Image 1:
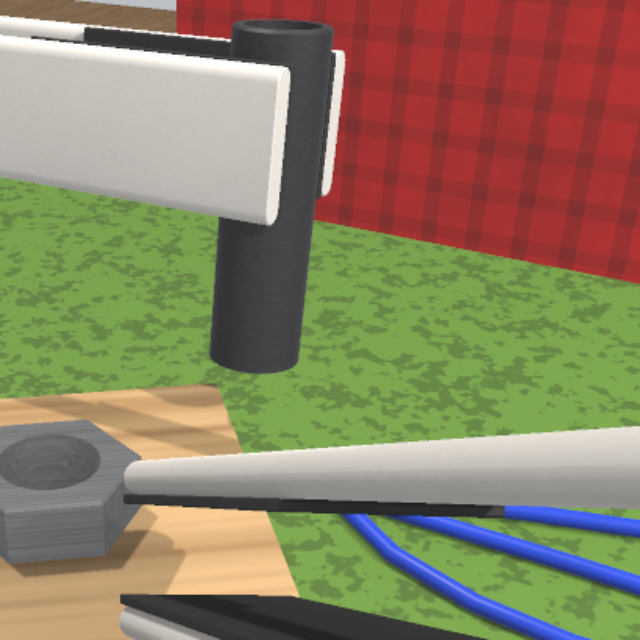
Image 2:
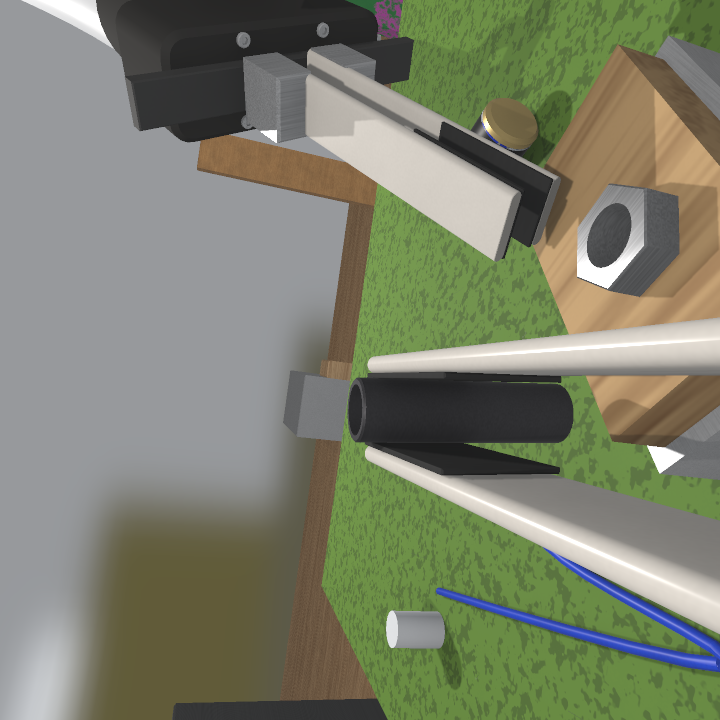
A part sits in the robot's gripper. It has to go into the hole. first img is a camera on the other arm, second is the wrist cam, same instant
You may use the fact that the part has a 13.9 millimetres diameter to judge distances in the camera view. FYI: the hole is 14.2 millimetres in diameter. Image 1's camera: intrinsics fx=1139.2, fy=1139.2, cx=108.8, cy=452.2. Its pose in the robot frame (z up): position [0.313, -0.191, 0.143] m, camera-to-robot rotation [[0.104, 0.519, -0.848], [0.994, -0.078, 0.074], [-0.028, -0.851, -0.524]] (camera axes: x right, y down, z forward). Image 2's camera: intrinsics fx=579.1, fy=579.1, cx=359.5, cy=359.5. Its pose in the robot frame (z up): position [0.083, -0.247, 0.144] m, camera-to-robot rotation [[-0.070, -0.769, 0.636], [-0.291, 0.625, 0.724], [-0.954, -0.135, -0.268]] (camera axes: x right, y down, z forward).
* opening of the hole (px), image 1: [48, 461]
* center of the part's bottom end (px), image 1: [253, 356]
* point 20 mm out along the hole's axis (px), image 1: [39, 327]
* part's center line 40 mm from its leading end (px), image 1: [277, 91]
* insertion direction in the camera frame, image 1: [0.03, 0.85, 0.52]
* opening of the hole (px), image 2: [607, 235]
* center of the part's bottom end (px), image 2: [555, 413]
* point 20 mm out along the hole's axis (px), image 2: [528, 217]
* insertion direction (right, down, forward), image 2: [0.95, 0.13, 0.27]
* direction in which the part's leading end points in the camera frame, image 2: [0.96, 0.04, 0.27]
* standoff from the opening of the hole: 1 mm
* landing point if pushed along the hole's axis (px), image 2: [558, 413]
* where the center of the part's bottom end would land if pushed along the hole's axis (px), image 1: [253, 361]
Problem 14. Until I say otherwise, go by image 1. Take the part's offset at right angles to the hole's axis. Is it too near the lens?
No
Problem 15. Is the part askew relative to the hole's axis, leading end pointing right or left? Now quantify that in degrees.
left, 3 deg
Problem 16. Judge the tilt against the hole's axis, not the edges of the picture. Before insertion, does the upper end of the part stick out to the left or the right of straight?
right
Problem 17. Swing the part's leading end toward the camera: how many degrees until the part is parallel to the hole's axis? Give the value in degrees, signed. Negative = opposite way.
-5
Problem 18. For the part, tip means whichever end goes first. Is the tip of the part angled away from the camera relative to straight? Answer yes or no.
no
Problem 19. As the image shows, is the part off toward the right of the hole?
Yes
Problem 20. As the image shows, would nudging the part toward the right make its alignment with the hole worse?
Yes
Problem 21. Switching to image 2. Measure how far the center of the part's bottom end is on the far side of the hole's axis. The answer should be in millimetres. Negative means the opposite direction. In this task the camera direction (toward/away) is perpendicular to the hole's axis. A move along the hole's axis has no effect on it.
4
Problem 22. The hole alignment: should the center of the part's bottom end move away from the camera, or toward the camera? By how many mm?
toward, 4 mm
